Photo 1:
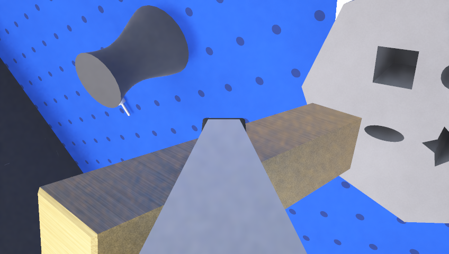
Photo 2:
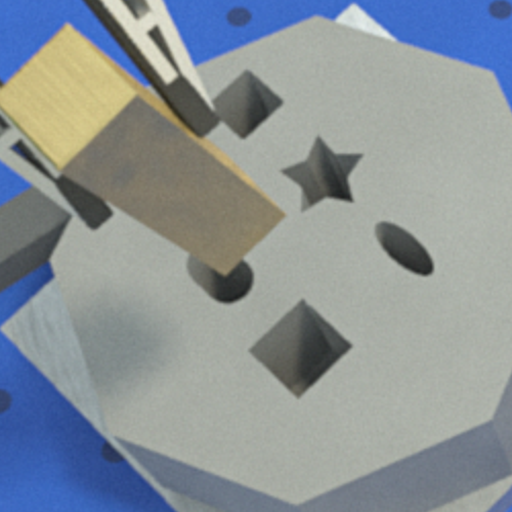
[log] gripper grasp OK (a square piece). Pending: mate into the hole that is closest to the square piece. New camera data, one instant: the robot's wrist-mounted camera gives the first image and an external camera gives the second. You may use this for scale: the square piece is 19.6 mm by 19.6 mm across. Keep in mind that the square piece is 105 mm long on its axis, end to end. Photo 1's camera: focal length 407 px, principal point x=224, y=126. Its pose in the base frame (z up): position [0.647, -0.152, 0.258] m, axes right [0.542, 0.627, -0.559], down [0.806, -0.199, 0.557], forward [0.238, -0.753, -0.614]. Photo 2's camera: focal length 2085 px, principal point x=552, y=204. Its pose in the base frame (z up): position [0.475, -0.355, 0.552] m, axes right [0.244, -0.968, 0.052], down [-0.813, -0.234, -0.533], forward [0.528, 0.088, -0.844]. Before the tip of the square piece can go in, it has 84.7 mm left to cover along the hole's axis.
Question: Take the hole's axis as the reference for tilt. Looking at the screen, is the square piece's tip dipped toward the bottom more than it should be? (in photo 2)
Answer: No
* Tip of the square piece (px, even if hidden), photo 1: x=331, y=134
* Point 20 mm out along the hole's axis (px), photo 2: x=284, y=322
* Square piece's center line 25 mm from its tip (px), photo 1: x=296, y=150
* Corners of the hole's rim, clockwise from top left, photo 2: x=247, y=350, x=302, y=298, x=353, y=346, x=298, y=399
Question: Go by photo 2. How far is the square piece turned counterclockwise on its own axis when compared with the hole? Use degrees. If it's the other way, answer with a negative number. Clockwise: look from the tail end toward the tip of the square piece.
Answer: -2
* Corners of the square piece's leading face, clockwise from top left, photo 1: x=314, y=105, x=360, y=119, x=349, y=165, x=306, y=148
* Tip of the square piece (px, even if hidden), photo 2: x=228, y=217
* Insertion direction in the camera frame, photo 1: [0.58, -0.38, 0.72]
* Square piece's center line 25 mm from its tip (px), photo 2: x=195, y=193
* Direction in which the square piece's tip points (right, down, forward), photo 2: [0.14, 0.21, 0.97]
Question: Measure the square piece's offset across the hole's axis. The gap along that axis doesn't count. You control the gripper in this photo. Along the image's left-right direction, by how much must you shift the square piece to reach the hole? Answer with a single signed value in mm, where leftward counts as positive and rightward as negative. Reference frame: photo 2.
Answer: +1 mm
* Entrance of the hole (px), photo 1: x=394, y=67
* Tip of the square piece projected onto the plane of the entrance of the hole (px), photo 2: x=305, y=342
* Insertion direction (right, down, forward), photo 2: [0.10, 0.40, 0.91]
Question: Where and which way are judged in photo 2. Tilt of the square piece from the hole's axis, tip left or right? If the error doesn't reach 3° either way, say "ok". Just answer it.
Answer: ok
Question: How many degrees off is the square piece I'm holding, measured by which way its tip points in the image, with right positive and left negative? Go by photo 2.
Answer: 2°
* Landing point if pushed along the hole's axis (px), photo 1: x=394, y=71
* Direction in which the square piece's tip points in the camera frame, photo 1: [0.66, -0.20, 0.73]
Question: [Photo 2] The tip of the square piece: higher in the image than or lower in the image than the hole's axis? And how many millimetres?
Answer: 2 mm higher
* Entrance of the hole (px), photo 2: x=300, y=348
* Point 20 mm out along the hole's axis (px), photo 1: x=383, y=78
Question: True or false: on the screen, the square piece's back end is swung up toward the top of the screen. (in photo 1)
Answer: True
